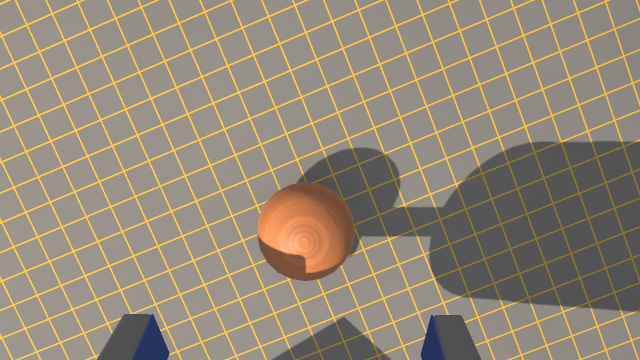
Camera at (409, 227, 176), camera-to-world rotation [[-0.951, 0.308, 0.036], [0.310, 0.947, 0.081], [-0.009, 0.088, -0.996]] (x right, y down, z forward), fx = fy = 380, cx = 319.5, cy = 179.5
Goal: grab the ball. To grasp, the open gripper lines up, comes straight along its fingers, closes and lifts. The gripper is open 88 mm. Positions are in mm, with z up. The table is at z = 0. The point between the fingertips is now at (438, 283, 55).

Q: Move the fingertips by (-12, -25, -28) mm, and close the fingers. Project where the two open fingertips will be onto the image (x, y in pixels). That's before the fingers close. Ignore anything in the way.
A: (198, 234) and (417, 234)

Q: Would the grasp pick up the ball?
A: Yes

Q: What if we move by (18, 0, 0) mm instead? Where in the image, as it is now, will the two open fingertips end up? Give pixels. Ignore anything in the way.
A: (112, 350) and (373, 351)

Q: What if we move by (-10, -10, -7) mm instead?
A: (187, 290) and (439, 291)

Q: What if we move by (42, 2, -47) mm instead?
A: (121, 314) and (311, 315)

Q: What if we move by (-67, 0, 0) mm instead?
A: (353, 274) and (623, 275)
